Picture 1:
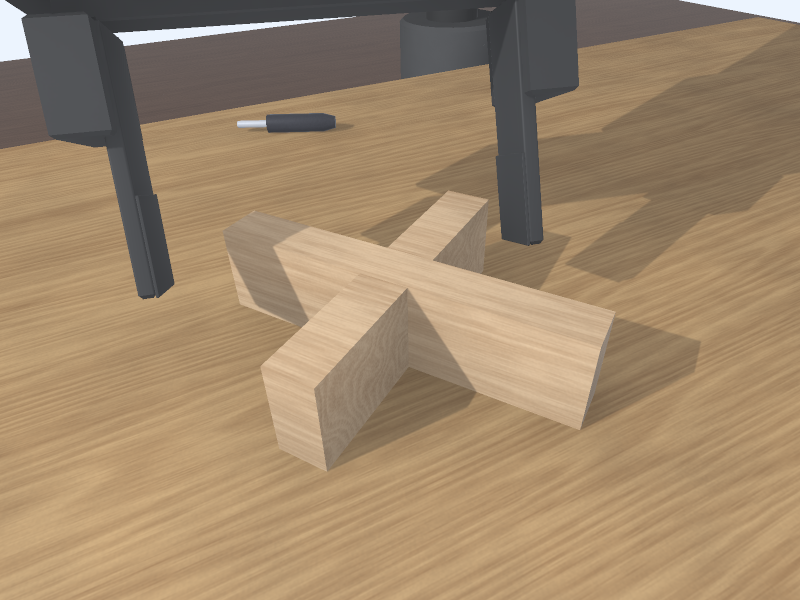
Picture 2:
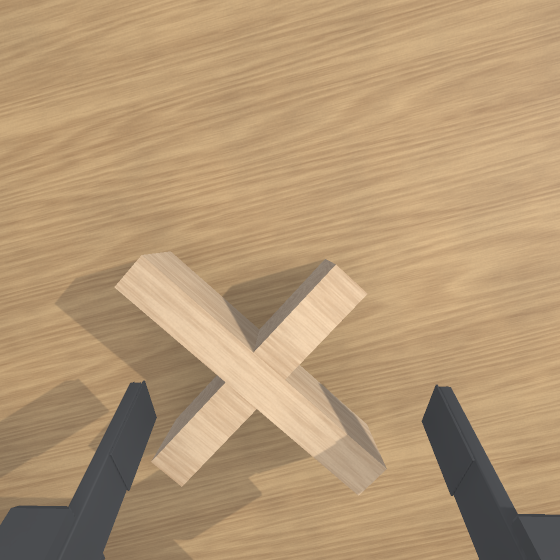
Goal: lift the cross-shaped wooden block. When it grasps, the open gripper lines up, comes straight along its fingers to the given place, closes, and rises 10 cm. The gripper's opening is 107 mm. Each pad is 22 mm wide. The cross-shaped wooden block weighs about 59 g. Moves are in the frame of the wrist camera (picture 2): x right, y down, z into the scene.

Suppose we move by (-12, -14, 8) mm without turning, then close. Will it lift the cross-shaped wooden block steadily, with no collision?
Yes.
